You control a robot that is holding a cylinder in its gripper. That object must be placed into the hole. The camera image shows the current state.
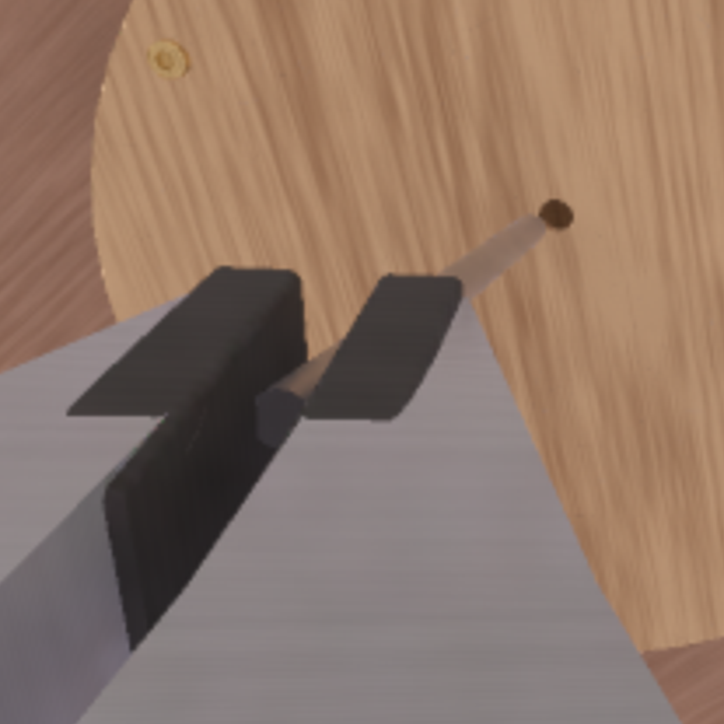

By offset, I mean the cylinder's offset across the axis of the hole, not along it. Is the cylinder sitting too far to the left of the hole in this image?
Yes

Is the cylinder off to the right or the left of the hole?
It's off to the left.

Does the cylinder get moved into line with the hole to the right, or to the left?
right

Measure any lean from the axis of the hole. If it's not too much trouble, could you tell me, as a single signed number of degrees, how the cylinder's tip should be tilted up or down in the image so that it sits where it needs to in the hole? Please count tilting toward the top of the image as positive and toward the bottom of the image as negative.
+8°
